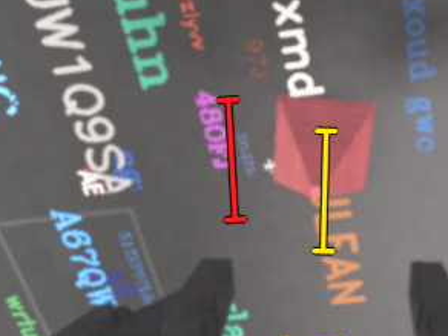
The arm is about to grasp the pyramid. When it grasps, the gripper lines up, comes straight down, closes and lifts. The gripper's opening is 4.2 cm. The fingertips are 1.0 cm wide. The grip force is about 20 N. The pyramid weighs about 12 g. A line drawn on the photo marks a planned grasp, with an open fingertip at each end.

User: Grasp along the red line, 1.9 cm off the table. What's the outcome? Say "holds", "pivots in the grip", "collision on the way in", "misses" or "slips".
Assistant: misses
